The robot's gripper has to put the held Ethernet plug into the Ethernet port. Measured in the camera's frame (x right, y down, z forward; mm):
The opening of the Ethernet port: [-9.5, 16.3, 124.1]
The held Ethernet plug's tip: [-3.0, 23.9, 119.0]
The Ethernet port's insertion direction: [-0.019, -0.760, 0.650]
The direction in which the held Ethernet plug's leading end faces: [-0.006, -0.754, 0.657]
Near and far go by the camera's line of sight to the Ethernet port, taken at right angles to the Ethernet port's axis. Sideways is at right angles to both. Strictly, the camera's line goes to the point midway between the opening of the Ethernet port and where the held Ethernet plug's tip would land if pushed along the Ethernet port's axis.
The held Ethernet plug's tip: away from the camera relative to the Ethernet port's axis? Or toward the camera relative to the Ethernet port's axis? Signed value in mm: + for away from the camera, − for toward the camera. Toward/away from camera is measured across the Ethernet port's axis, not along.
0.7
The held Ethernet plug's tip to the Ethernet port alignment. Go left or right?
left
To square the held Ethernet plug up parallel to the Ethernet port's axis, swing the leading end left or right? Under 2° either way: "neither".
neither
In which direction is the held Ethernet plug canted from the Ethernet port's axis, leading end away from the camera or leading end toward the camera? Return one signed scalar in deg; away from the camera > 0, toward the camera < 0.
0
